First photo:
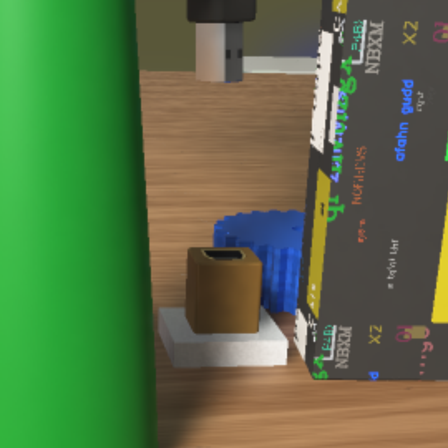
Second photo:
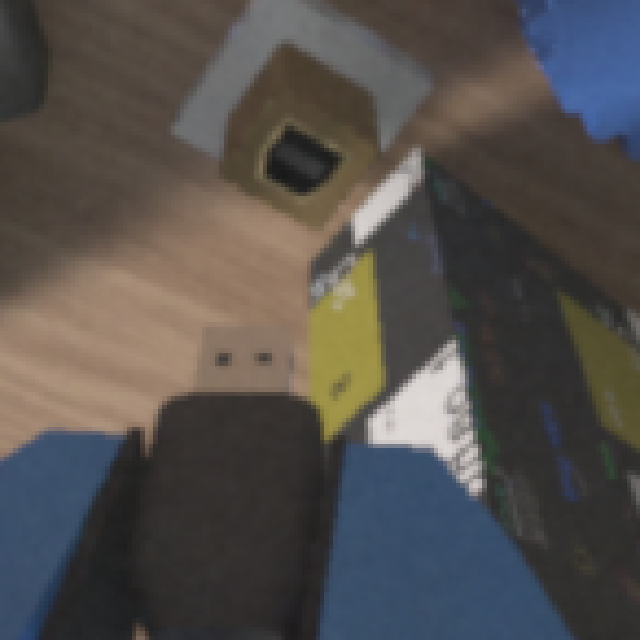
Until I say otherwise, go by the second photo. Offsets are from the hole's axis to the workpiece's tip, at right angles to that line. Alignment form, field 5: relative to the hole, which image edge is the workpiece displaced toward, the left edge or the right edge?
Left edge
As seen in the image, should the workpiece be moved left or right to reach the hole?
Right
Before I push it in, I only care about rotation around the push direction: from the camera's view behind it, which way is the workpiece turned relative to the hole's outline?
Counterclockwise
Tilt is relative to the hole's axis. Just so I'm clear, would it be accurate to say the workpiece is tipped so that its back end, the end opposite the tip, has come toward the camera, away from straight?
Yes
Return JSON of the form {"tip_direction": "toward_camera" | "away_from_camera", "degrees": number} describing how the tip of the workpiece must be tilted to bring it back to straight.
{"tip_direction": "toward_camera", "degrees": 2}
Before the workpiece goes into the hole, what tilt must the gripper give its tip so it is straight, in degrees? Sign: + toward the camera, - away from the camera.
+2°
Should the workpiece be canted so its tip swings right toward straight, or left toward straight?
Left
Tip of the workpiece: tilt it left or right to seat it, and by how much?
Left by 2°
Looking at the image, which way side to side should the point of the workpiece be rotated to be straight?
Left
